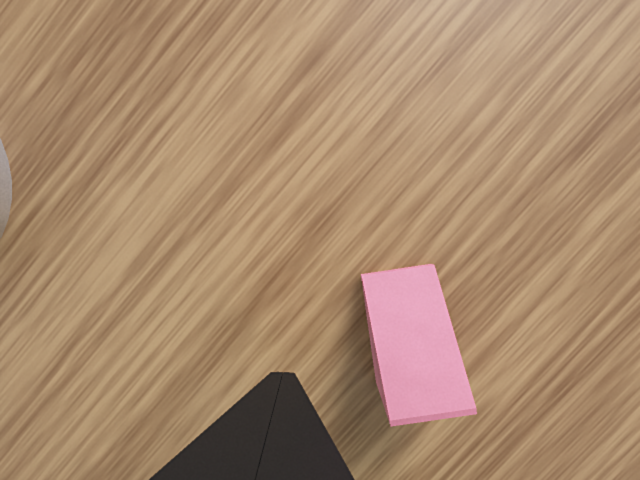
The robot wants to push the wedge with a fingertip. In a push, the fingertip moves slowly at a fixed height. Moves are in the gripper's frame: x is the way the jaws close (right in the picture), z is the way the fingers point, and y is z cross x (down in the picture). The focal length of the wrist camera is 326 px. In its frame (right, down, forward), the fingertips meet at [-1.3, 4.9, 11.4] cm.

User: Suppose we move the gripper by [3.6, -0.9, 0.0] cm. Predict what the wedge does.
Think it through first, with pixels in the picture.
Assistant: The push goes from [283, 379] to [388, 358].
In the picture, it goes mostly right.
The center of mass is at [411, 348]. Projected to the push's height, it's at [416, 354].
The push's line passes through the center of mass.
Pushing right, through the center of mass, slides it with almost no turn.
Answer: It slides along with almost no turn.

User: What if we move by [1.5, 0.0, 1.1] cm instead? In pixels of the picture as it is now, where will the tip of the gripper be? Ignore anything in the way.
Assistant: [326, 366]

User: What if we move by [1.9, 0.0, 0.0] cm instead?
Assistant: [338, 381]
